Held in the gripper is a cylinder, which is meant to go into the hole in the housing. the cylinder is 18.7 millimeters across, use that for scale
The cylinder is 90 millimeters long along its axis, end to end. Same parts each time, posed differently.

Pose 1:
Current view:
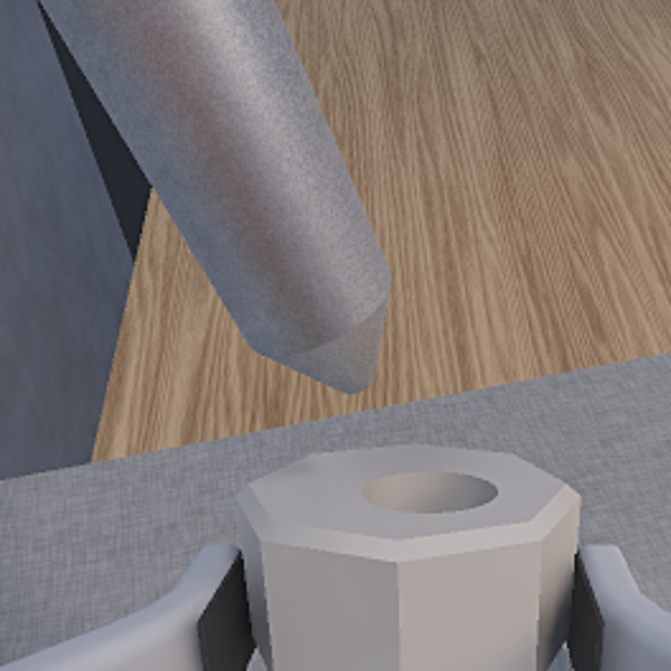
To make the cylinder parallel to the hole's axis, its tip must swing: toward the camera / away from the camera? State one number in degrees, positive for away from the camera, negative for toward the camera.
-23
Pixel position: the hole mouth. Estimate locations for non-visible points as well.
[430, 490]
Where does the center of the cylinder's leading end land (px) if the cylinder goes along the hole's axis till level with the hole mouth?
[363, 504]
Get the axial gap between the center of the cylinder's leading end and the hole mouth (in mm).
16.0

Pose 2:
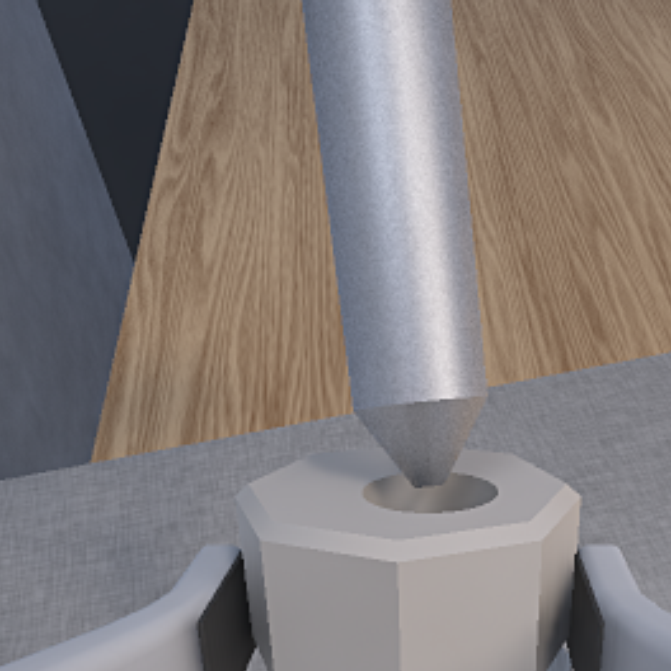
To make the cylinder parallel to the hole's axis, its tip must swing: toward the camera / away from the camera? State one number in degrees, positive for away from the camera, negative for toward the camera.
14
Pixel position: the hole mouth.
[430, 490]
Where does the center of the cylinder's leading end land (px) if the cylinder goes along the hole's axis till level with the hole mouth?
[429, 490]
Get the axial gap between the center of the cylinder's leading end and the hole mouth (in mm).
0.7

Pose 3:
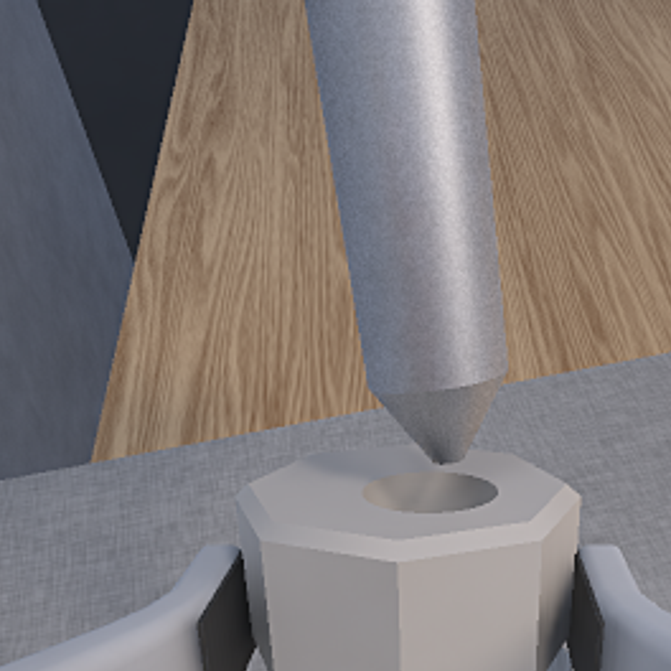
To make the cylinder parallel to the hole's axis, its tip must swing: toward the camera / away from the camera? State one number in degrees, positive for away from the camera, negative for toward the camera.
0
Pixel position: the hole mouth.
[430, 490]
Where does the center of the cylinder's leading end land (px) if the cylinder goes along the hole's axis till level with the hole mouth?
[448, 493]
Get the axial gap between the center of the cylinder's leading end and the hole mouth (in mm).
4.8

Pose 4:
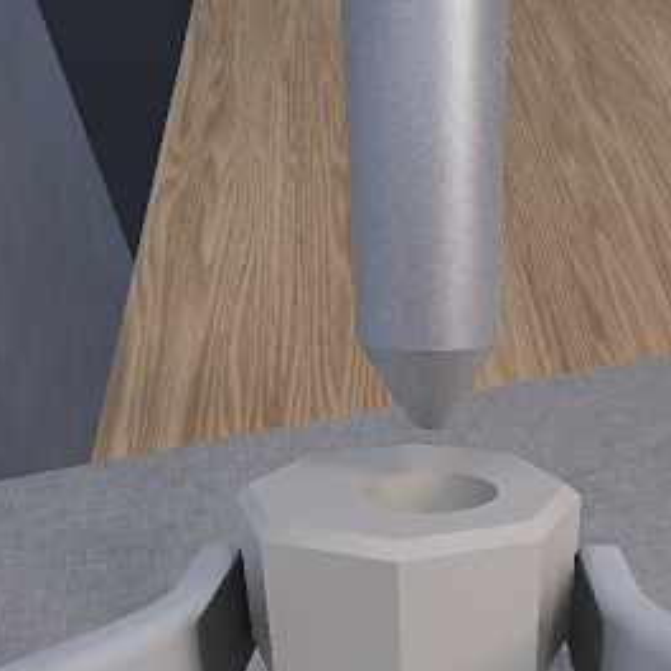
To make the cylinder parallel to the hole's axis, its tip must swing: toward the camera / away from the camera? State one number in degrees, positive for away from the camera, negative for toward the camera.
0
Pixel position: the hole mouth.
[430, 490]
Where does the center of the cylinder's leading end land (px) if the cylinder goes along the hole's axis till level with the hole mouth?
[430, 490]
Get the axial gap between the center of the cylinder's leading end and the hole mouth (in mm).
9.3

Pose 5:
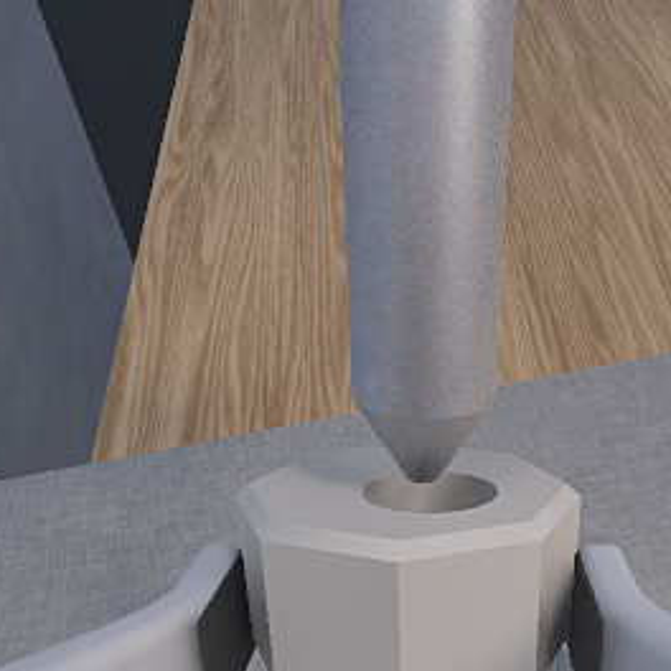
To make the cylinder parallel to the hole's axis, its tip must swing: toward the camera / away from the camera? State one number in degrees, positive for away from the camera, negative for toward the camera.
-5
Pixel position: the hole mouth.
[430, 490]
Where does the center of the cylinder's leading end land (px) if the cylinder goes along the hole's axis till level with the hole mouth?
[423, 495]
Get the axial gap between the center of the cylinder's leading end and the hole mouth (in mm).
2.6

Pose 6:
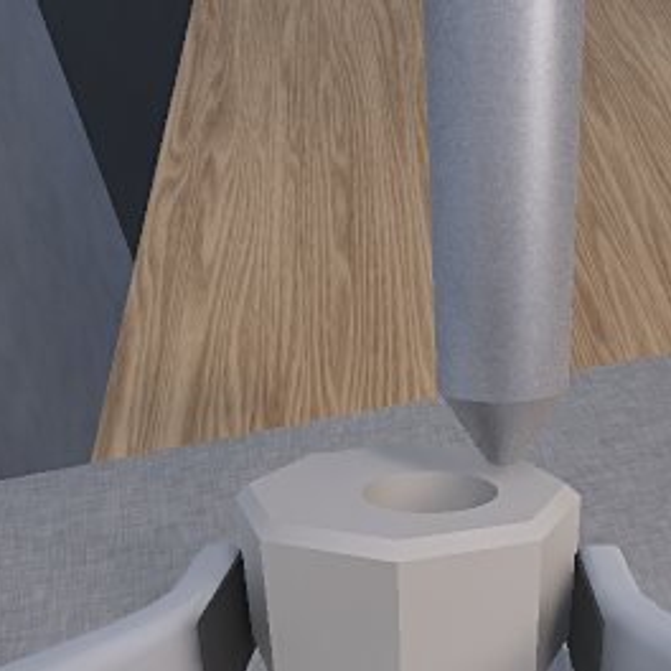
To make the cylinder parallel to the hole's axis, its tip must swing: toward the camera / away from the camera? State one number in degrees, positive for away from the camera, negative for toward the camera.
-3
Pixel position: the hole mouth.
[430, 490]
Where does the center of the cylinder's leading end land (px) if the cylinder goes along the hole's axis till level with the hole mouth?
[501, 476]
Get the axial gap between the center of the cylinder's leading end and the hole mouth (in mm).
2.3

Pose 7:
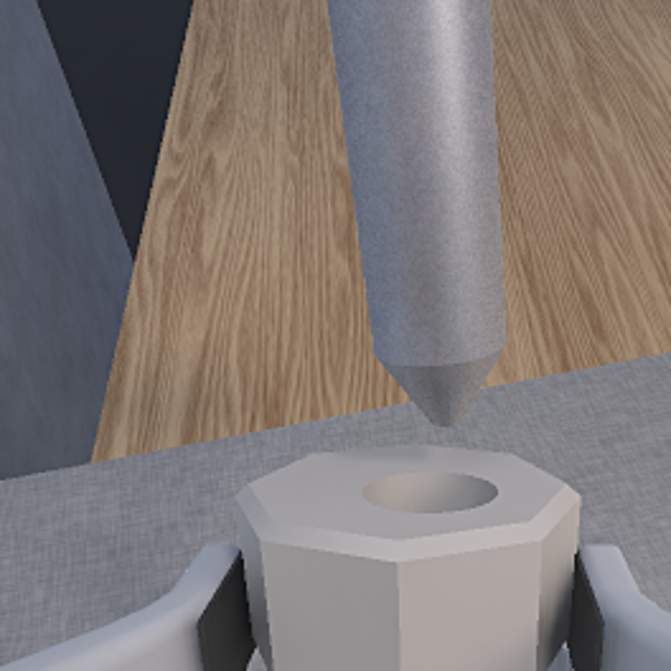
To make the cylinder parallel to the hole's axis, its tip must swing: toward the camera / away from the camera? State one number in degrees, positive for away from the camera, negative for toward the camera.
-8
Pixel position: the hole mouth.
[430, 490]
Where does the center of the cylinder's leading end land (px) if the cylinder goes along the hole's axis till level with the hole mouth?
[447, 471]
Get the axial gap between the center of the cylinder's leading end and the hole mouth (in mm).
7.6

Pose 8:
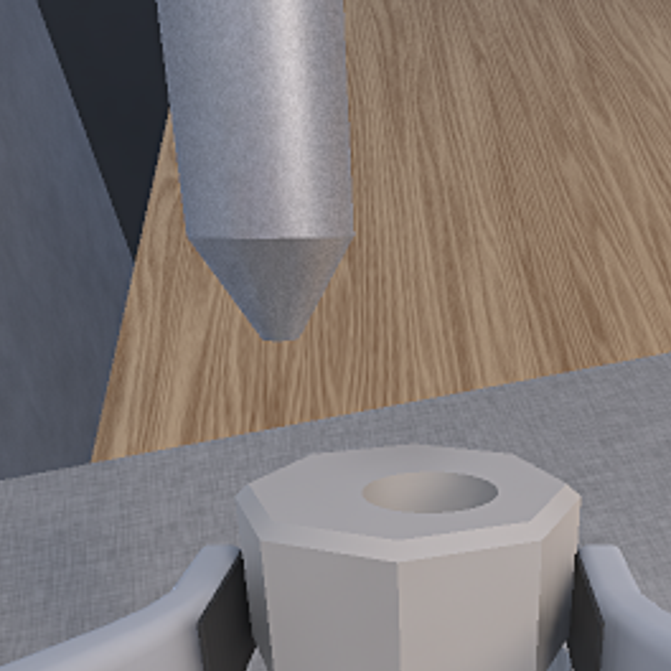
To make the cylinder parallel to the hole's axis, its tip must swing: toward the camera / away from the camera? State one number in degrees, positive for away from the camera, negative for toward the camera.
0
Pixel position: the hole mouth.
[430, 490]
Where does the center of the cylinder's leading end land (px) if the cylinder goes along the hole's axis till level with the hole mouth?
[295, 512]
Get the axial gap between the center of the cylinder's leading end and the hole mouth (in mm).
21.9
